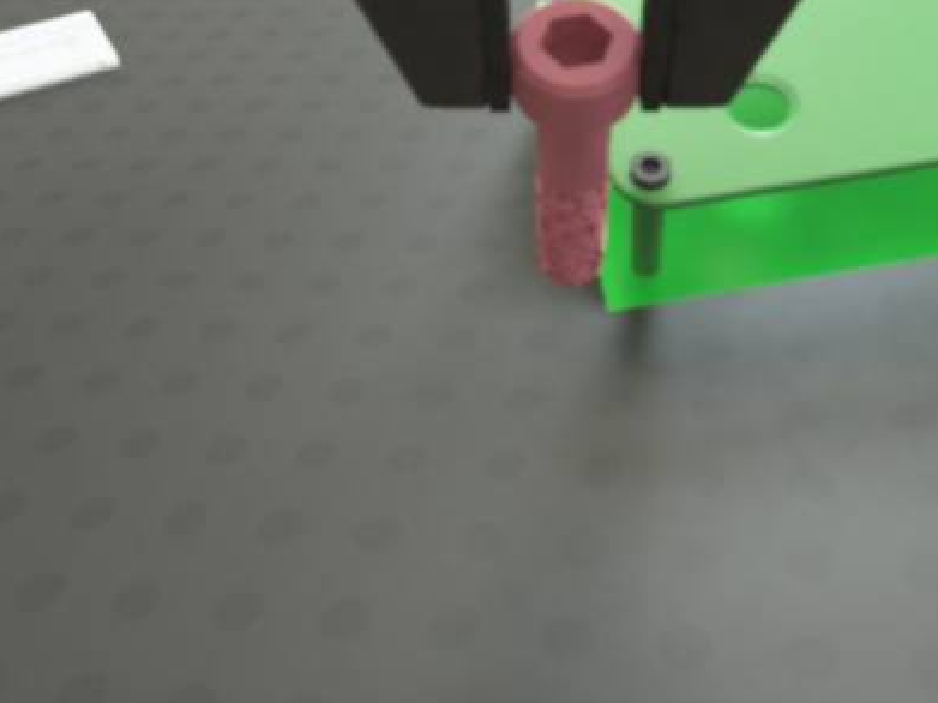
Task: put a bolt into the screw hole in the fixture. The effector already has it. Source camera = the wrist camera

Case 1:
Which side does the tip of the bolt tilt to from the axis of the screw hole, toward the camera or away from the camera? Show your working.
If it were straight, the bolt would be seen about 33° from end-on
It's seen about 30° from end-on
Its tail end leans 33 - 30 = 3° toward the camera, so its tip points away from the camera
Final answer: away
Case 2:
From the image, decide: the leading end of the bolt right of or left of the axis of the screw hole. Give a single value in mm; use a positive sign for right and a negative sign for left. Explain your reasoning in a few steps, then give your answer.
Tip at [570, 259], screw hole at [759, 103]
Gap along the axis ≈ 13.9 mm
Pushed straight in, it lands at [572, 317]
Its miss has a component of 167.9 px left
Scale that way ≈ 7.32 px/mm
Offset = 167.9 / 7.32 = 22.9 mm
Final answer: -22.9
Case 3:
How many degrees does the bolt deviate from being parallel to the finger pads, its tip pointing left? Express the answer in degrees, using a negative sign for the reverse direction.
0
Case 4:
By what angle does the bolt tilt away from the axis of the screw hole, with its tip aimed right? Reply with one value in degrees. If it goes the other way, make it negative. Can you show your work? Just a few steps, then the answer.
Tip at [570, 259]
30 mm back along its center line: [574, 106]
If it were straight, that would be at [565, 97]
The difference has a component of 10.5 px right
At about 9.96 px/mm, that's 10.5 / 9.96 = 1.1 mm
Its tail end leans asin(1.1 / 30) = 2° that way, so its tip points left
Final answer: -2
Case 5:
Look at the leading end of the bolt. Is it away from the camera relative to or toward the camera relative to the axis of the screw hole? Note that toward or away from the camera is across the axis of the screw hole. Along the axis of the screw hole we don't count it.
toward
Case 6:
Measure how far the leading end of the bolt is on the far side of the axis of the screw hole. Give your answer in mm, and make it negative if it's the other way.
-38.4
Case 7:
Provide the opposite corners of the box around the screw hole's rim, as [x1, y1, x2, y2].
[728, 79, 791, 127]
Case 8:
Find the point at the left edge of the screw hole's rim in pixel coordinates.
[728, 101]
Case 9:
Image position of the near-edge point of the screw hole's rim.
[758, 127]
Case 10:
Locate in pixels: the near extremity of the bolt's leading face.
[566, 286]
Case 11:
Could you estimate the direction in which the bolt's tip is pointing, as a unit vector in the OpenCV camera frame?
[0.00, 0.57, 0.82]
